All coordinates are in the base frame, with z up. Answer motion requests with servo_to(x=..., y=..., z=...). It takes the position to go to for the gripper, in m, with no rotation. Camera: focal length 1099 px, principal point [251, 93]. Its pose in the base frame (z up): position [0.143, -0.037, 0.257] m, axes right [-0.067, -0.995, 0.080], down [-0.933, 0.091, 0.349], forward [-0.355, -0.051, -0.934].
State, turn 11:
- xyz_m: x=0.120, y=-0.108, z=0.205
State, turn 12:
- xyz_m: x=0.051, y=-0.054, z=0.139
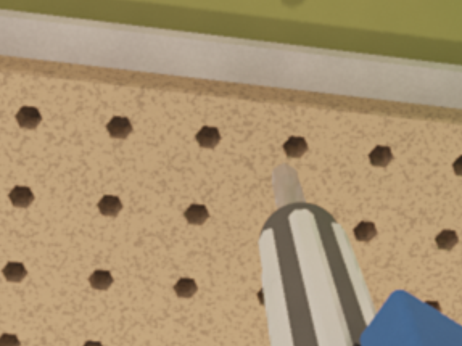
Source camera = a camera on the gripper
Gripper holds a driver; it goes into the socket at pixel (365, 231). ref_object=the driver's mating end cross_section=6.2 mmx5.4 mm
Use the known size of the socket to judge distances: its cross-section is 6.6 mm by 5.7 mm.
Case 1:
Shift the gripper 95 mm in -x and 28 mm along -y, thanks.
servo_to(x=-0.044, y=-0.082, z=0.139)
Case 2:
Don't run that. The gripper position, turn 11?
x=0.120, y=-0.108, z=0.205
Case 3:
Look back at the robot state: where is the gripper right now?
x=0.051, y=-0.054, z=0.139
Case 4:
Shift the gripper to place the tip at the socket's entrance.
servo_to(x=0.026, y=-0.075, z=0.124)
